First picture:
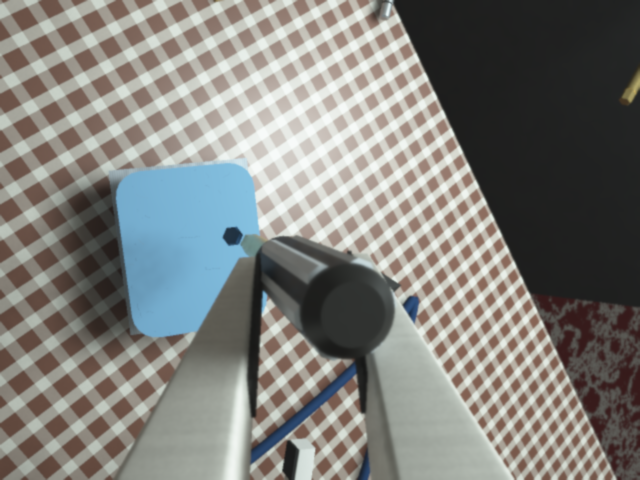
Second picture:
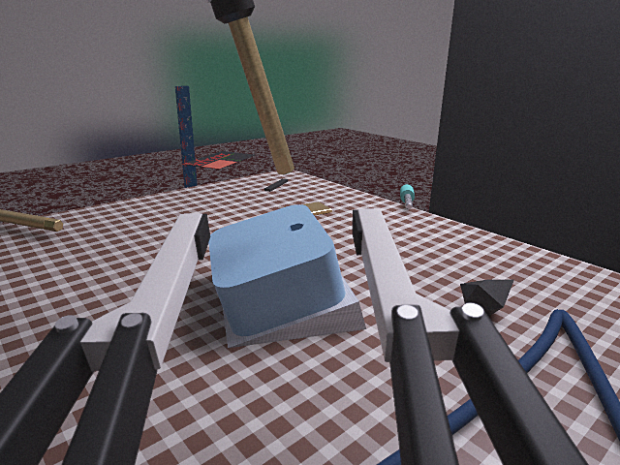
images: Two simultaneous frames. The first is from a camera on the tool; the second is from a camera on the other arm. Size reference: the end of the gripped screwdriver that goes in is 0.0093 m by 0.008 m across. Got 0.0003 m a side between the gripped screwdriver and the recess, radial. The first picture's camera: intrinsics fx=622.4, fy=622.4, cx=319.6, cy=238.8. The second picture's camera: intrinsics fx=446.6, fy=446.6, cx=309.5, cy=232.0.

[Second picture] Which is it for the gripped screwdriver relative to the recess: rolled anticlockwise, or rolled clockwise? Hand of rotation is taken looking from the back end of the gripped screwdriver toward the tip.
clockwise
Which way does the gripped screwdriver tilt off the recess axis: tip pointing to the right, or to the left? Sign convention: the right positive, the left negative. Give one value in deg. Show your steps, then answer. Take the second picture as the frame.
Tip at (286, 172)
50 mm back along its center line: (255, 76)
If it were straight, that would be at (259, 74)
The difference has a component of 4.3 px to the left
At about 2.09 px/mm, that's 4.3 / 2.09 = 2.1 mm
Its back end leans asin(2.1 / 50) = 2° that way, so its tip points to the right
Answer: 2
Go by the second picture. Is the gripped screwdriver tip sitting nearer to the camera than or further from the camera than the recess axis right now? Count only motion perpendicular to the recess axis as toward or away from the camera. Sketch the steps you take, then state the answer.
Tip at (286, 172), recess at (295, 227)
Gap along the axis ≈ 32.6 mm
Pushed straight in, it lands at (301, 226)
Its miss has a component of 1.0 px nearer to the camera
Scale that way ≈ 0.73 px/mm
Offset = 1.0 / 0.73 = 1.4 mm
Answer: nearer
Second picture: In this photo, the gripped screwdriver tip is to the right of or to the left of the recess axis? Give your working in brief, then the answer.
Tip at (286, 172), recess at (295, 227)
Gap along the axis ≈ 32.6 mm
Pushed straight in, it lands at (301, 226)
Its miss has a component of 5.6 px to the right
Scale that way ≈ 1.79 px/mm
Offset = 5.6 / 1.79 = 3.1 mm
Answer: right
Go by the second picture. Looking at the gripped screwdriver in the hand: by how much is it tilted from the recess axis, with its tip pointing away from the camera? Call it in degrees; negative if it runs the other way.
1
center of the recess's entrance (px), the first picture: (232, 236)
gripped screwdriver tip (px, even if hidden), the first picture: (250, 243)
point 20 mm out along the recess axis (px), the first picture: (239, 238)
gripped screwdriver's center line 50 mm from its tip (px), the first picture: (269, 256)
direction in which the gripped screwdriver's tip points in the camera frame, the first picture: [-0.23, -0.08, 0.97]
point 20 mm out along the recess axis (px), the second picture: (286, 194)
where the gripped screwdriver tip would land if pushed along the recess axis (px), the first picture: (239, 239)
